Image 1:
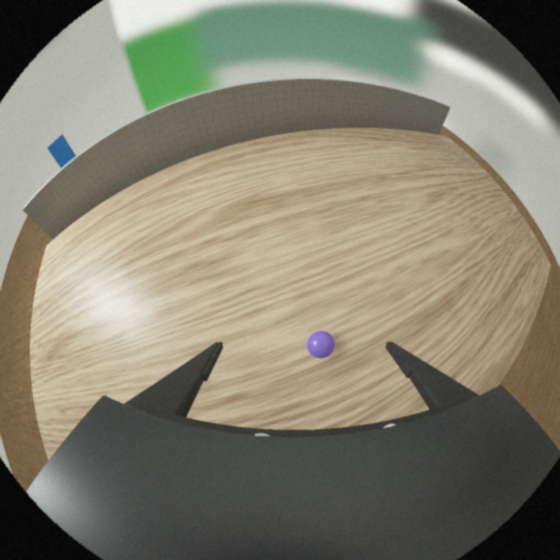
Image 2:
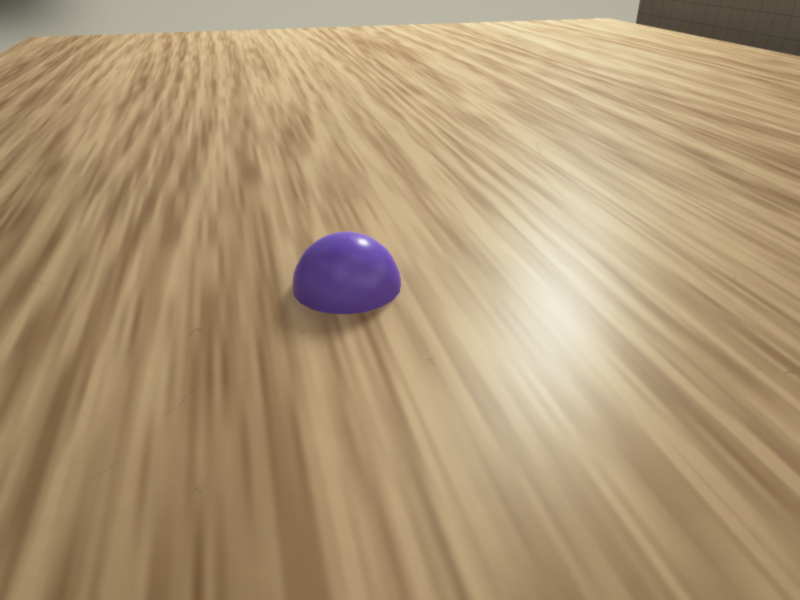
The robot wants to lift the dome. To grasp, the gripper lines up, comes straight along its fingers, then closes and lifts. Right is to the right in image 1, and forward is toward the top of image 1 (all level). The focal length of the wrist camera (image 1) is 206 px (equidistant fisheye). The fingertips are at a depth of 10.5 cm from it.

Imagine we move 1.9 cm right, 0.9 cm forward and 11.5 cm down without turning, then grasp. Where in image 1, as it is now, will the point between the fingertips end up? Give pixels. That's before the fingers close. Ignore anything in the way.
(313, 350)

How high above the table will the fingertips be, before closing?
0.6 cm

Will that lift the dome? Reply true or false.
false

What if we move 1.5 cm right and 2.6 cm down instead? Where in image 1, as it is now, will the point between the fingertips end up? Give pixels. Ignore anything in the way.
(325, 351)

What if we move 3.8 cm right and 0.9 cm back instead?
(374, 358)

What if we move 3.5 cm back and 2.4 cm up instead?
(315, 424)

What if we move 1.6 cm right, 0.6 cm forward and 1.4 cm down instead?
(331, 340)
